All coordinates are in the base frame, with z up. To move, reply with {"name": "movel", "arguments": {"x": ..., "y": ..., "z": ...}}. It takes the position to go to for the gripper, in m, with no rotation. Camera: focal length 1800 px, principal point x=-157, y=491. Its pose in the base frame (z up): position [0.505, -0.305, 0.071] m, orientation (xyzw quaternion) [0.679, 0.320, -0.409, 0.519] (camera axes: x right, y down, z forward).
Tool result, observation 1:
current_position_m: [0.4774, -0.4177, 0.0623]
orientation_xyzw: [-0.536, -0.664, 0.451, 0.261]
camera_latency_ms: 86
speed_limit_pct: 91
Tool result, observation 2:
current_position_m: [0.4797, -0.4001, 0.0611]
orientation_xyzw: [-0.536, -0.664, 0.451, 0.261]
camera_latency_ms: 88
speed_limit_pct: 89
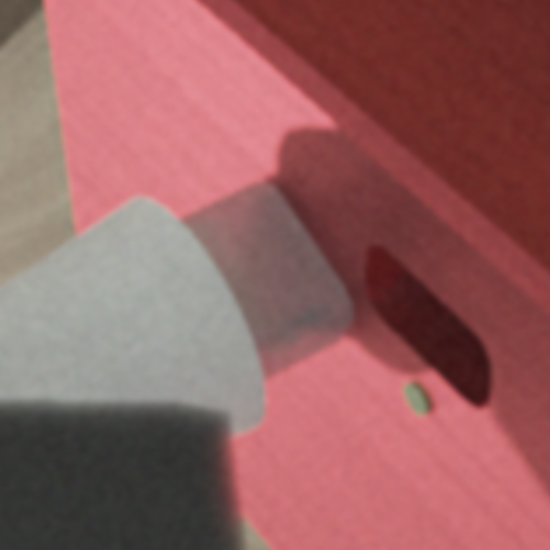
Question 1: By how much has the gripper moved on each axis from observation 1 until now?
[0.0023, 0.0176, -0.0012]
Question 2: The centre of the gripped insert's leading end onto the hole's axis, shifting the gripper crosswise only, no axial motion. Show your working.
Now at [0.4797, -0.4001, 0.0611]
Move by [0.0079, 0.0081, 0.0000]
x: 0.4797 + 0.0079 = 0.4876
y: -0.4001 + 0.0081 = -0.3920
z: 0.0611 + 0.0000 = 0.0611
Answer: {"name": "movel", "arguments": {"x": 0.4876, "y": -0.3920, "z": 0.0611}}
